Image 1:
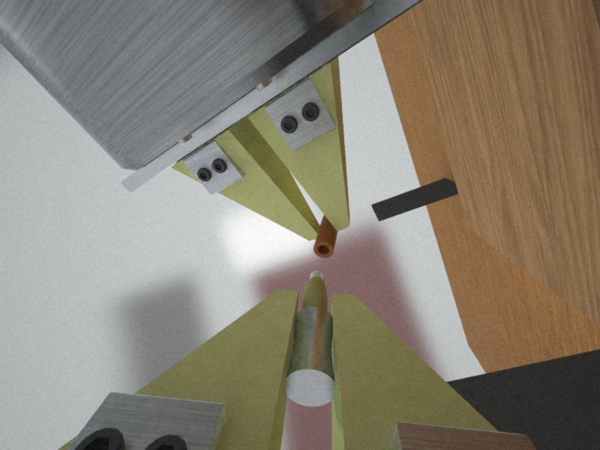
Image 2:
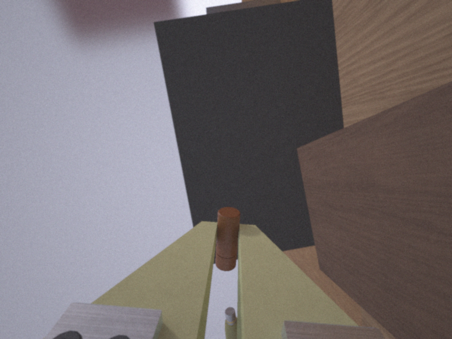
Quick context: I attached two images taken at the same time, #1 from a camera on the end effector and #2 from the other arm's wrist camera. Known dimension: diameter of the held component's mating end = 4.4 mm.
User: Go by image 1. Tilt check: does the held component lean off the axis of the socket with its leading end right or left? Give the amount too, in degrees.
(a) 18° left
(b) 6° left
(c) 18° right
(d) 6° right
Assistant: b

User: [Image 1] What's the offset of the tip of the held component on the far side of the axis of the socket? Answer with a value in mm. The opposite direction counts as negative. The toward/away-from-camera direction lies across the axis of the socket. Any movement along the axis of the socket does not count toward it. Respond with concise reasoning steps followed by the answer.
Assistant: Image 1: leading end at x=316, y=275, socket at x=323, y=249
Image 2: leading end at x=229, y=311, socket at x=225, y=263
Let g be the gap along the axis, d the offset away from image 1's camera, and s the offset to the right in image 1
s ≈ -0.1 mm
In image 1 it looks 9.3 mm out along the axis: 0.62 g + 0.78 d = 9.3
In image 2 it looks 18.5 mm out along the axis: 0.76 g - 0.5 d - 0.42 s = 18.5
Solving: g = 21.1 mm, d = -4.8 mm
So: -4.8

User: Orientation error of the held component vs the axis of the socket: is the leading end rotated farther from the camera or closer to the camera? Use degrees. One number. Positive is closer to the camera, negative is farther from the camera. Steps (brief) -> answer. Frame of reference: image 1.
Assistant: Leading end at x=316, y=275
30 mm back along its center line: x=312, y=340
If it were straight, that would be at x=296, y=352
The difference has a component of 13.9 px closer to the camera
At about 2.27 px/mm, that's 13.9 / 2.27 = 6.1 mm
Its tail end leans asin(6.1 / 30) = 12° that way, so its leading end points farther from the camera
So: -12
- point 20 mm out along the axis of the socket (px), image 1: x=314, y=283
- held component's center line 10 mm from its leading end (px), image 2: x=233, y=330
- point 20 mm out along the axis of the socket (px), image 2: x=223, y=300
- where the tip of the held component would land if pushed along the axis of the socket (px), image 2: x=233, y=270
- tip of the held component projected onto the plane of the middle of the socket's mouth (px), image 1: x=325, y=240
